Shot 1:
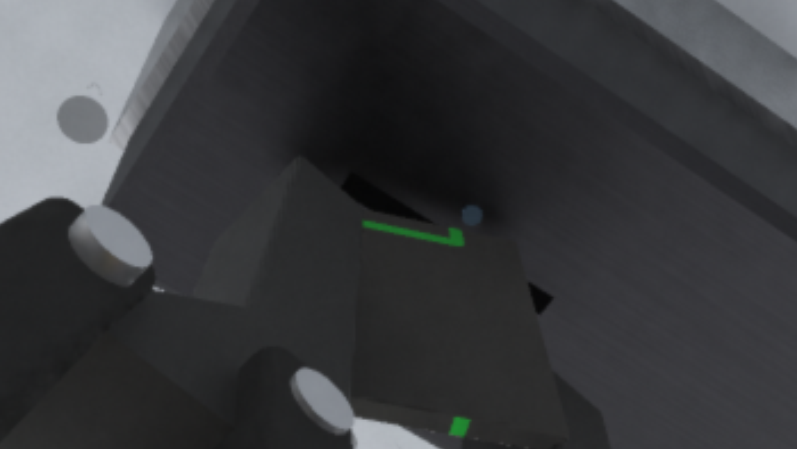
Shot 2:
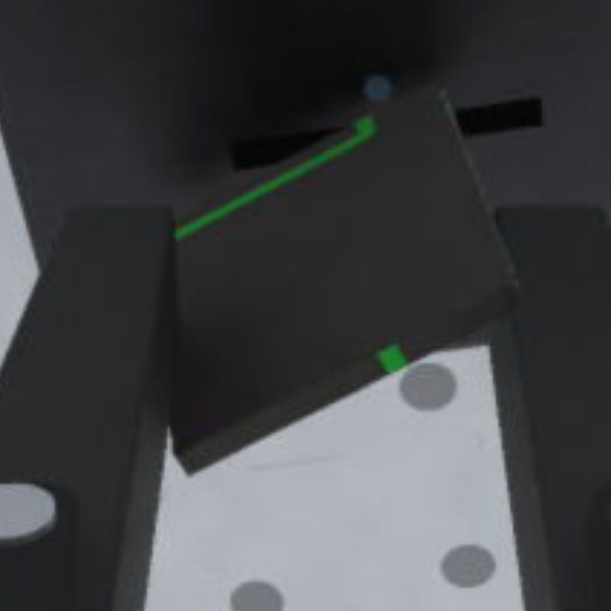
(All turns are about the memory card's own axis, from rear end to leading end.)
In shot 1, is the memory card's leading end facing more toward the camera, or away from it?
Away

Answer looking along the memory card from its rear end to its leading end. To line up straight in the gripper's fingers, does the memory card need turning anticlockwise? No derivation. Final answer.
No

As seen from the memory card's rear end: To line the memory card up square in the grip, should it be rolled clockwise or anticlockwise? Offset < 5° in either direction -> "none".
Clockwise

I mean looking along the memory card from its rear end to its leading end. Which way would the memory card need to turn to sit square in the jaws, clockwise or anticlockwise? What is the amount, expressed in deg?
Clockwise, 28°
